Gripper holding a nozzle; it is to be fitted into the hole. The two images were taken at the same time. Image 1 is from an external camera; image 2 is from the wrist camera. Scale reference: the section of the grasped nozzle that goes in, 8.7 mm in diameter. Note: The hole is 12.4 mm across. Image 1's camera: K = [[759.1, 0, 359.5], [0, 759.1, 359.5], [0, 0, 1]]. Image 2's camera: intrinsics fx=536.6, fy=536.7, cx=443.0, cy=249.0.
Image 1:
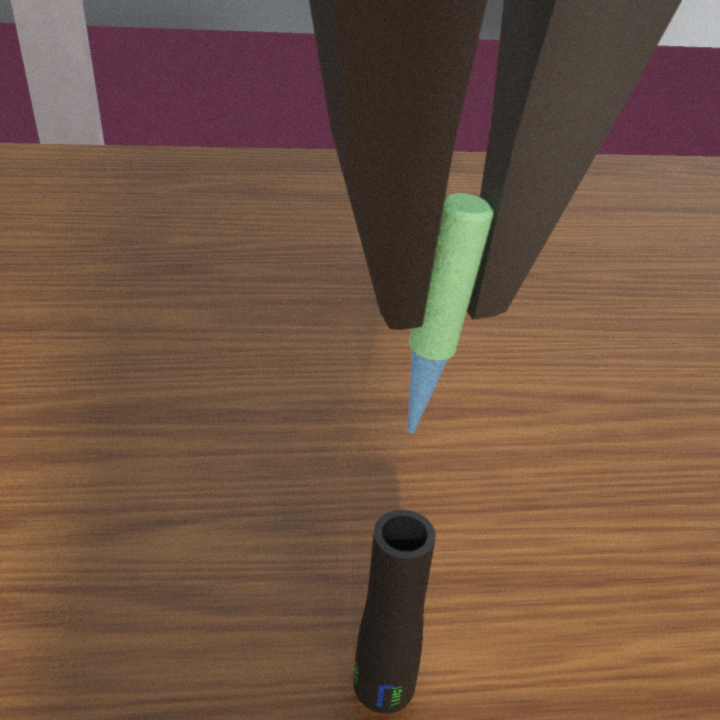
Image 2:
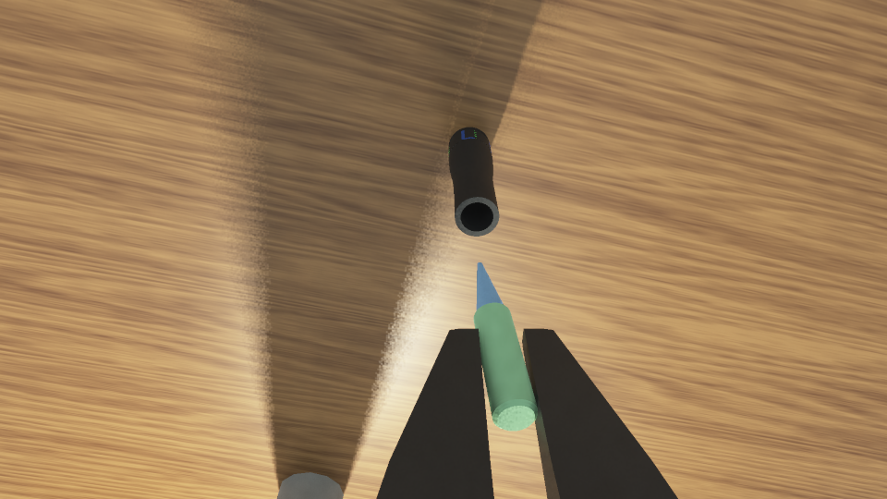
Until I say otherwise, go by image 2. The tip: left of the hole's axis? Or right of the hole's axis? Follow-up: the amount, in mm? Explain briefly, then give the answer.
Tip at [479, 264], hole at [477, 217]
Gap along the axis ≈ 36.1 mm
Pushed straight in, it lands at [474, 212]
Its miss has a component of 2.2 px left
Scale that way ≈ 2.65 px/mm
Offset = 2.2 / 2.65 = 0.8 mm
Answer: 0.8 mm left
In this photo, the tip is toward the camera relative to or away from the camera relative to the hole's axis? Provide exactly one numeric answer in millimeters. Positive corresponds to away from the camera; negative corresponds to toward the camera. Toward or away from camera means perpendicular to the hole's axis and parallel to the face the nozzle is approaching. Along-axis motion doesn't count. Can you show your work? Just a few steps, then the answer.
Image 2: tip at [479, 264], hole at [477, 217]
Image 1: tip at [411, 430], hole at [404, 533]
Let g be the gap along the axis, d the offset away from image 2's camera, and s the offset to the right in image 2
s ≈ -0.8 mm
In image 2 it looks 15.1 mm out along the axis: 0.47 g + 0.88 d = 15.1
In image 1 it looks 24.4 mm out along the axis: 0.65 g - 0.63 d + 0.43 s = 24.4
Solving: g = 36.0 mm, d = -2.1 mm
Answer: -2.1
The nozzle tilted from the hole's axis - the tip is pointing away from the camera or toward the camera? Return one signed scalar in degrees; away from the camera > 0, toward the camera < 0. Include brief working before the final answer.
Tip at [479, 264]
50 mm back along its center line: [507, 382]
If it were straight, that would be at [491, 377]
The difference has a component of 6.9 px away from the camera
At about 3.02 px/mm, that's 6.9 / 3.02 = 2.3 mm
Its rear end leans asin(2.3 / 50) = 3° that way, so its tip points toward the camera
Answer: -3
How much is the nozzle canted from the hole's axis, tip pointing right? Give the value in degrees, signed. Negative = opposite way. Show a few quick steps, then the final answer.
Tip at [479, 264]
50 mm back along its center line: [507, 382]
If it were straight, that would be at [491, 377]
The difference has a component of 15.4 px right
At about 4.16 px/mm, that's 15.4 / 4.16 = 3.7 mm
Its rear end leans asin(3.7 / 50) = 4° that way, so its tip points left
Answer: -4
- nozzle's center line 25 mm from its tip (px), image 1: [431, 349]
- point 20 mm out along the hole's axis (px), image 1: [411, 481]
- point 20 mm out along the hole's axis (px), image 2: [480, 244]
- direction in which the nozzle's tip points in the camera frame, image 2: [-0.08, -0.55, 0.83]
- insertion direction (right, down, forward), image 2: [0.00, -0.52, 0.86]
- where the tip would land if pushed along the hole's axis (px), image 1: [398, 528]
